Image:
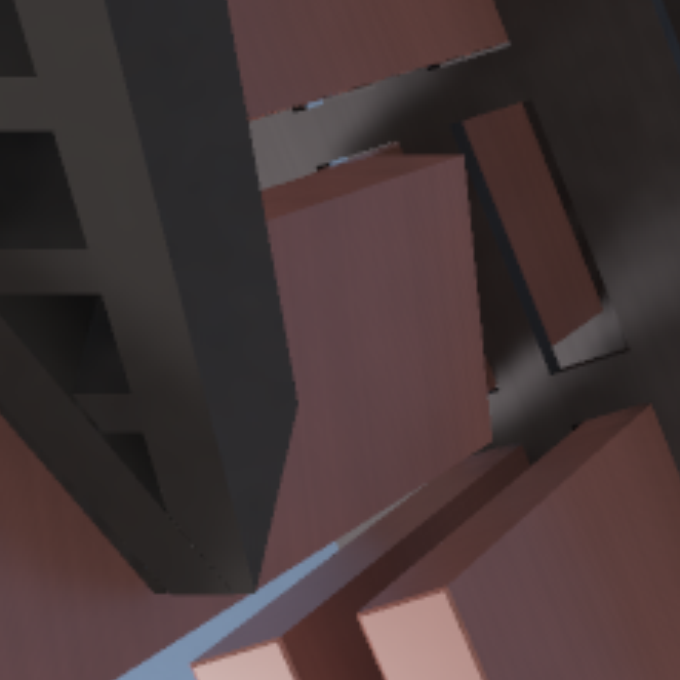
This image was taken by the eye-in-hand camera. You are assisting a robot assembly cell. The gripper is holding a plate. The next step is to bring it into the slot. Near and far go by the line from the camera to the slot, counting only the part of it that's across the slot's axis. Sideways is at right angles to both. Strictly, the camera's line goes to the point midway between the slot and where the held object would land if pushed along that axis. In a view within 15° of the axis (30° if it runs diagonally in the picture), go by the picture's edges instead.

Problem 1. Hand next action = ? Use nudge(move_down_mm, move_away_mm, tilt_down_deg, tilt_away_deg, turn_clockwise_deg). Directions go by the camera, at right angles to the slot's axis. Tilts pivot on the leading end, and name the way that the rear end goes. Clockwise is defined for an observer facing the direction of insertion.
nudge(0.0, 0.0, 2, -2, -17)
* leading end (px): (436, 299)
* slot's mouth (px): (541, 239)
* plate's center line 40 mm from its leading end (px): (88, 460)
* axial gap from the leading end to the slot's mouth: 21 mm
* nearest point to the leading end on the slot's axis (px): (435, 298)
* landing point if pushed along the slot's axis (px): (541, 240)
